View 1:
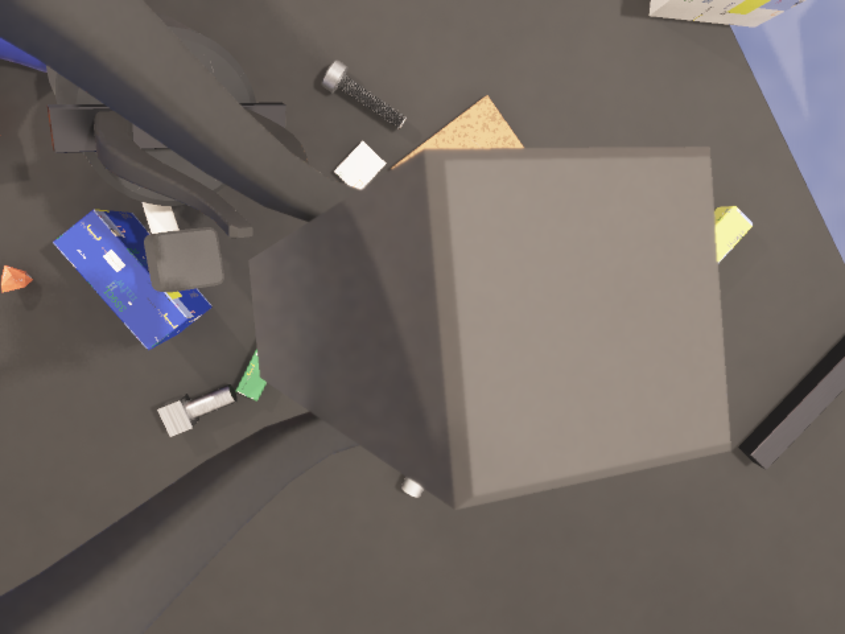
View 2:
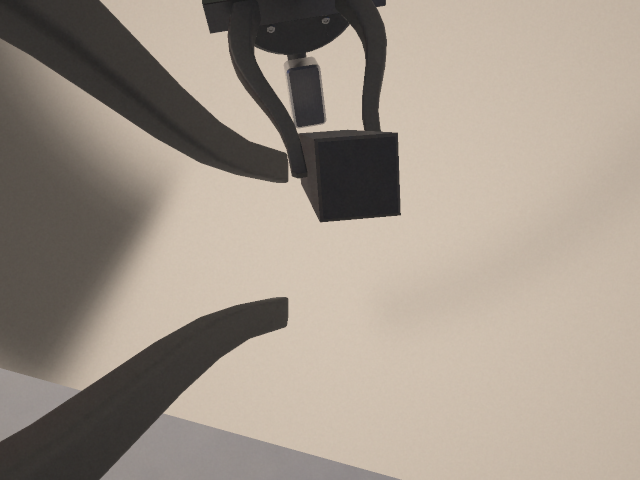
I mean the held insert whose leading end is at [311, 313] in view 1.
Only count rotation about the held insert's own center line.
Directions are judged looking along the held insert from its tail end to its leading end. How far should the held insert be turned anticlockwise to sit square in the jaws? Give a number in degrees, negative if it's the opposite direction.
-5
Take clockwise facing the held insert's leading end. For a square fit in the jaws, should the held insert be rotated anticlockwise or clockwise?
Anticlockwise
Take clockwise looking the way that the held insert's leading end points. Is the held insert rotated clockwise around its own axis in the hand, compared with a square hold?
No
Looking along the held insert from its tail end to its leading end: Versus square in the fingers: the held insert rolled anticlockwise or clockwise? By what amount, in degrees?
5° anticlockwise
